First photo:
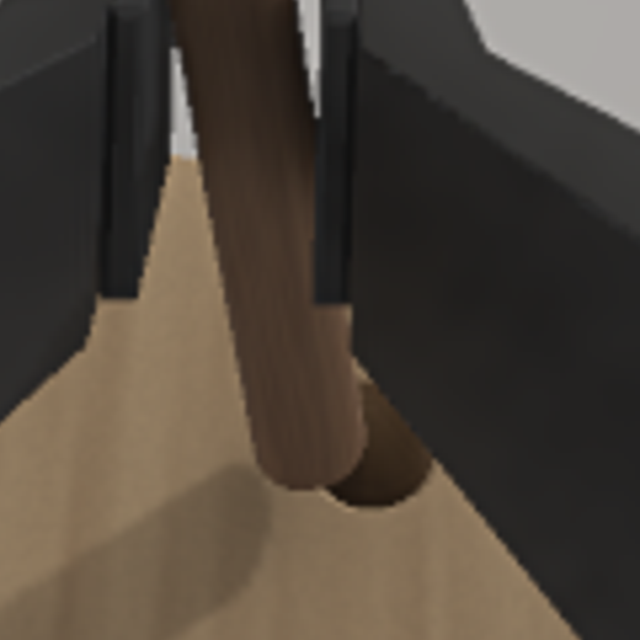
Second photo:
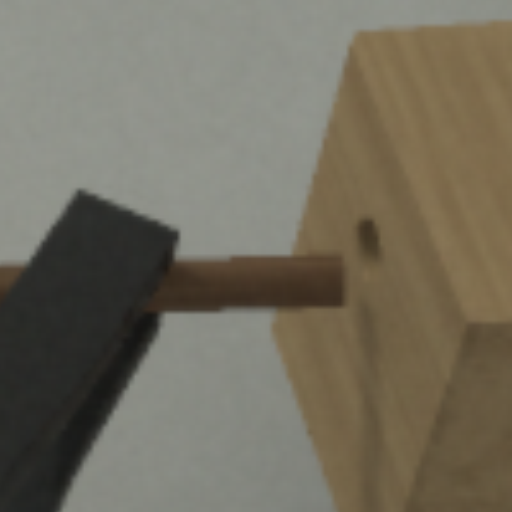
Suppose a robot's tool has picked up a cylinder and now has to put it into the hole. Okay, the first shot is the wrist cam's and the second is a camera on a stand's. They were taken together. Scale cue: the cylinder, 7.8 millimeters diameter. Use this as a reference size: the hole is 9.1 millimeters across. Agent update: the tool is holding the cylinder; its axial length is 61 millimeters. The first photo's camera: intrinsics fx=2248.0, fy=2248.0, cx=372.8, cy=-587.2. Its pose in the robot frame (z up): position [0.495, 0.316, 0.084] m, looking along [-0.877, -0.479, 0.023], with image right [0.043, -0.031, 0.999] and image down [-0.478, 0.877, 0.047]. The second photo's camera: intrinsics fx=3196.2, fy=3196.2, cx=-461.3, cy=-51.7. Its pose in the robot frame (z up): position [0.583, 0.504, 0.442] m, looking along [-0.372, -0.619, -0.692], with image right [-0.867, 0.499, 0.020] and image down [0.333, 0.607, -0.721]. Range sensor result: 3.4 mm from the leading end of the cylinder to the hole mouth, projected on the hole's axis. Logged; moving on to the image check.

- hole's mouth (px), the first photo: [370, 442]
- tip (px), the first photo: [309, 441]
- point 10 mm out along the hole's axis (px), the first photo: [378, 369]
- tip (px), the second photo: [343, 280]
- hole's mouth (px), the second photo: [368, 249]
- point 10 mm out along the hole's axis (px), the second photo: [301, 254]
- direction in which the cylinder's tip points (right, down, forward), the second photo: [0.99, -0.05, -0.15]
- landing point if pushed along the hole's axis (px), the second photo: [366, 278]
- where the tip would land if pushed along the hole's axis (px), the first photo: [307, 465]

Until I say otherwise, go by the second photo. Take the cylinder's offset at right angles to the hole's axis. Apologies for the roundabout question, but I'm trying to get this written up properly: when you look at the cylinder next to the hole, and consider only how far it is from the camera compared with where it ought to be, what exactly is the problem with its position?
It's too far from the camera

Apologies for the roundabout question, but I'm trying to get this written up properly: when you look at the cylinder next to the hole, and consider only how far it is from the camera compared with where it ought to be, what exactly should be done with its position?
Move it closer to the camera

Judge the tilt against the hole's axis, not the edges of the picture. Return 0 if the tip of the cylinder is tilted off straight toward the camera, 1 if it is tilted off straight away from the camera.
0

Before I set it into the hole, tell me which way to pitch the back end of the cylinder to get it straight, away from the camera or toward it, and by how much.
Toward the camera by 14°

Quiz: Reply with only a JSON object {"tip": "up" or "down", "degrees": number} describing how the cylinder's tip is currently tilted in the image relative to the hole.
{"tip": "down", "degrees": 3}

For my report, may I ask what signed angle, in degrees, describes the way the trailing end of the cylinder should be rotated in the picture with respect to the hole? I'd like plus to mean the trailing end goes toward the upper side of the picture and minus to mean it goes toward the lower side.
-3°

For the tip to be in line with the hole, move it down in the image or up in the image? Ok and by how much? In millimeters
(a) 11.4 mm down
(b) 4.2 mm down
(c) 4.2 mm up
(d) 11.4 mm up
c

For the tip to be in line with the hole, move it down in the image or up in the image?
up

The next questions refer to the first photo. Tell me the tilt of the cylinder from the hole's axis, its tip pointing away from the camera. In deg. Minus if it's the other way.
-11

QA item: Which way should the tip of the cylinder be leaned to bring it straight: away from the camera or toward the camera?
The tip should be leaned 11° away from the camera.

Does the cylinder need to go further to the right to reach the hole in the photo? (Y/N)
Y
